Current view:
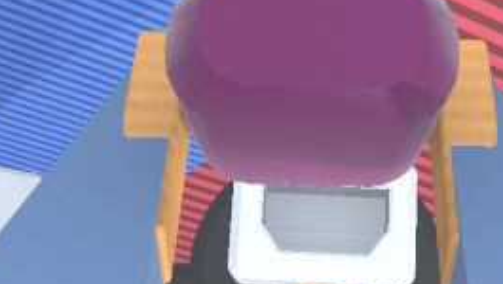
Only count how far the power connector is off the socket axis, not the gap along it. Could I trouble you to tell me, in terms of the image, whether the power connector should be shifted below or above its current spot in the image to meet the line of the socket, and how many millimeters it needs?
Below, 0.7 mm

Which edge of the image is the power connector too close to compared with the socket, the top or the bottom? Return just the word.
top

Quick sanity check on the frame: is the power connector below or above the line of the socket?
Above

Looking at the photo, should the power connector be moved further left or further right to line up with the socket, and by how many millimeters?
Further right, 3.2 mm

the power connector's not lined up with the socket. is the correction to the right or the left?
to the right

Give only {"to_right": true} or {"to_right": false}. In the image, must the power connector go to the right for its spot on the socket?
{"to_right": true}
